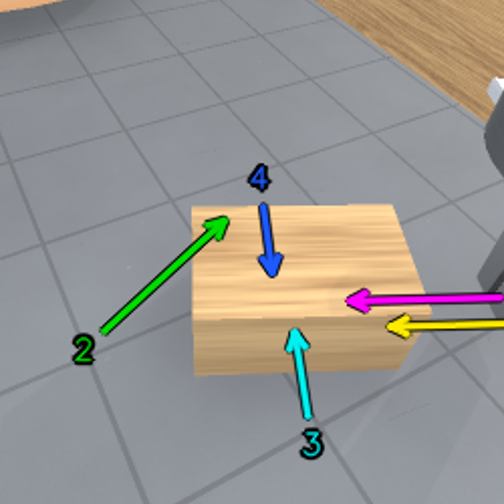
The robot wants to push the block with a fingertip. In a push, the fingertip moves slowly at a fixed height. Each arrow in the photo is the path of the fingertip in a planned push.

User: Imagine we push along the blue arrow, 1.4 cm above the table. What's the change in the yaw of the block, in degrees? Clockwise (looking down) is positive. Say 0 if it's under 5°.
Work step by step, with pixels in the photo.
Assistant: The push goes from [263, 206] to [272, 273].
In the photo, it goes mostly down.
The center of mass is at [295, 288]. Projected to the push's height, it's at [294, 294].
The push's line passes left of the center of mass.
Pushing down, left of the center of mass, turns it counterclockwise.
Answer: -7
